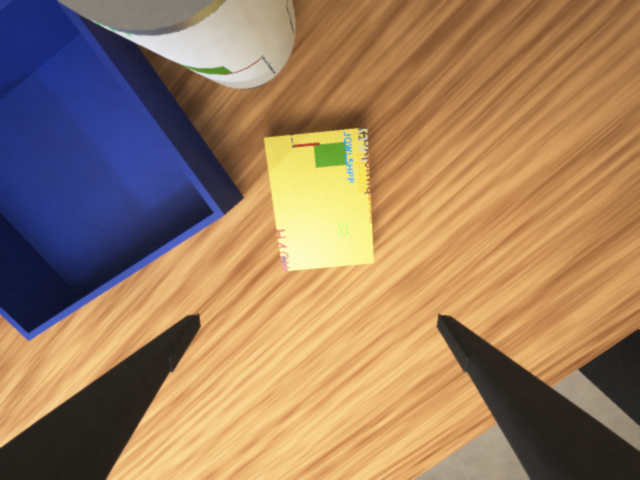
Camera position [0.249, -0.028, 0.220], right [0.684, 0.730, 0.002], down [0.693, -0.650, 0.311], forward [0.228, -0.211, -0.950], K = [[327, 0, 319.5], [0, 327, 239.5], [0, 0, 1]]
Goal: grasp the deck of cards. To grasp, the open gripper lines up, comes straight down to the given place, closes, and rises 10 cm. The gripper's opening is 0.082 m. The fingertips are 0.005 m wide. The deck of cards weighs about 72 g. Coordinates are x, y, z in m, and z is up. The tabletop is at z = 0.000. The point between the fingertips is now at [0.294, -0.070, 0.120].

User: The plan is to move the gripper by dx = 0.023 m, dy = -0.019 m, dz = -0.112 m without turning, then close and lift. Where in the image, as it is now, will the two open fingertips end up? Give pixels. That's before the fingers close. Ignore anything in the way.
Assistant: [264, 270] and [381, 270]

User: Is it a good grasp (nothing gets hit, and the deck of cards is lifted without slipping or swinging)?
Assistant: No.
